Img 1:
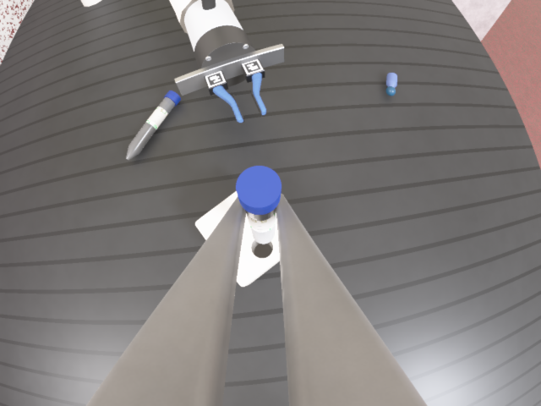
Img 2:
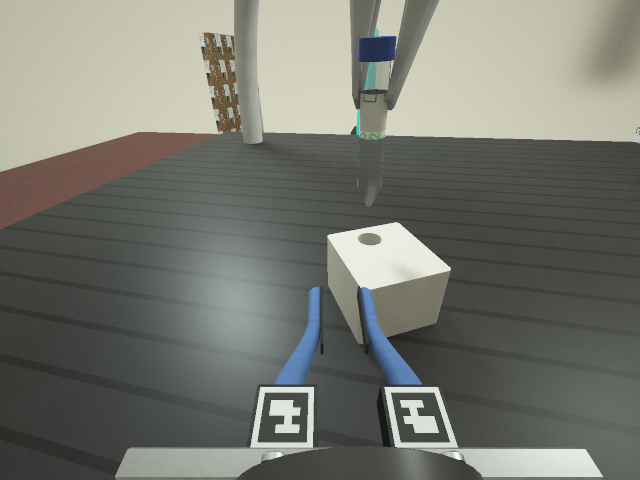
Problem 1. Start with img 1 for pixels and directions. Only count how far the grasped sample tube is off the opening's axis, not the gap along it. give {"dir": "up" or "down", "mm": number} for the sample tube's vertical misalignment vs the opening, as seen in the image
{"dir": "up", "mm": 4.4}
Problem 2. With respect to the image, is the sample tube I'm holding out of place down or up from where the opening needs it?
up
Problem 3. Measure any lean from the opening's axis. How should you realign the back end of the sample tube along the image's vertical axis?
Tilt it down
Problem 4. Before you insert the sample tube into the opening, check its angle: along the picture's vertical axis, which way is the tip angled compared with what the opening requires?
Down
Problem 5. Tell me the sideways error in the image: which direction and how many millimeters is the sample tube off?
Right, 2.0 mm
